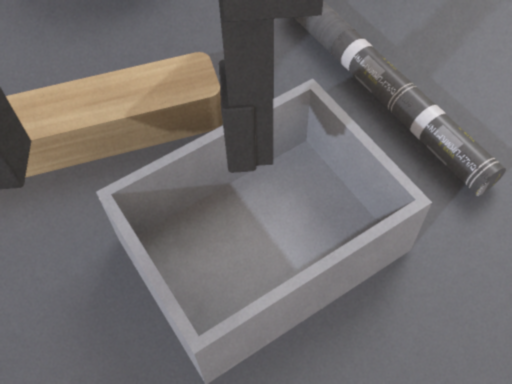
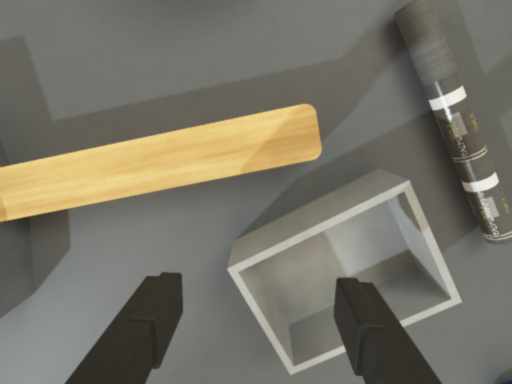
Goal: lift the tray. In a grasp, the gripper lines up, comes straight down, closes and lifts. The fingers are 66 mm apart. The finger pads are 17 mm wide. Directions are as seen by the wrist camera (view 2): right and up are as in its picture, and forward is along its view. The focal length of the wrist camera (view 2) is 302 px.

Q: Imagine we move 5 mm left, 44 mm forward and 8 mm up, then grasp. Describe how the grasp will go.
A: It's held firmly, and lifts cleanly.
